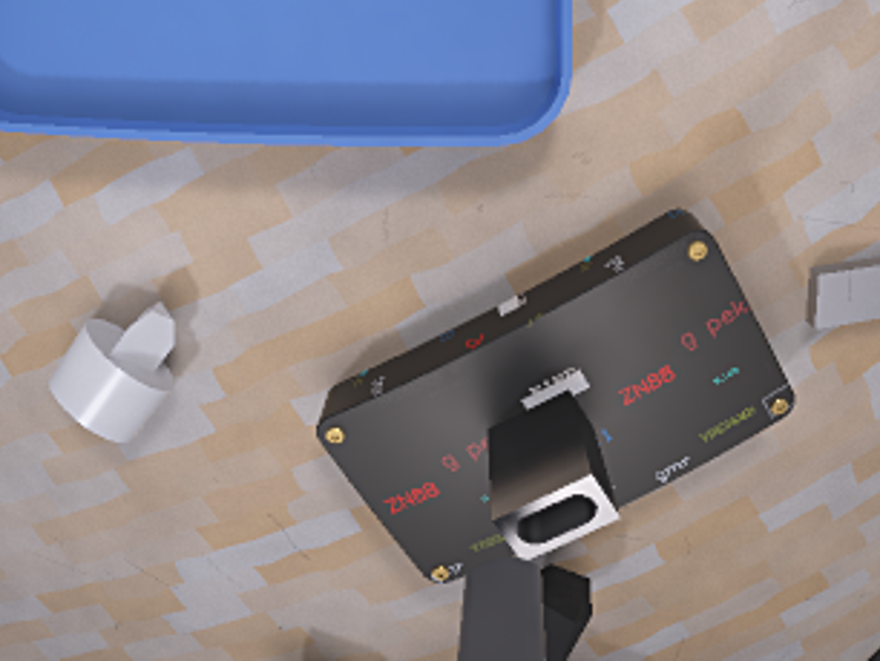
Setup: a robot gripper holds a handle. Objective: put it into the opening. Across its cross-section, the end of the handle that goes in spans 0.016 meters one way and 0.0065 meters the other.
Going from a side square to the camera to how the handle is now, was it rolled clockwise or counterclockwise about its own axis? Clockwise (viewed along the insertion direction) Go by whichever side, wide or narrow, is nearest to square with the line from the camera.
counterclockwise
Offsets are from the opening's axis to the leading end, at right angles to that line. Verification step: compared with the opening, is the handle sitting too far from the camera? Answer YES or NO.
YES
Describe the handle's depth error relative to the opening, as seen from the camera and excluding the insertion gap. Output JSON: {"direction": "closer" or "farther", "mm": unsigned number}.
{"direction": "farther", "mm": 5.4}
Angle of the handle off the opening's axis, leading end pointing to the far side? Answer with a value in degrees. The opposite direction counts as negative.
4
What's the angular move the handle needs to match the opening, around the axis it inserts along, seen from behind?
19 degrees counterclockwise
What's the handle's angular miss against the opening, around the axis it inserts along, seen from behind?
19 degrees clockwise
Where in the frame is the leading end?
(503,565)
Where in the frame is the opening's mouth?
(556,520)
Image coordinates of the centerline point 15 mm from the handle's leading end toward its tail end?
(502,606)
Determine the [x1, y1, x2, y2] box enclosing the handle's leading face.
[480, 557, 525, 574]
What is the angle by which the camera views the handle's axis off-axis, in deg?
36
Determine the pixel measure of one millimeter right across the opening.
4.6
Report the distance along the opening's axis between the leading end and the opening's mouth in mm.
7.7 mm
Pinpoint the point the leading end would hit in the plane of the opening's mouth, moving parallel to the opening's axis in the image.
(501,544)
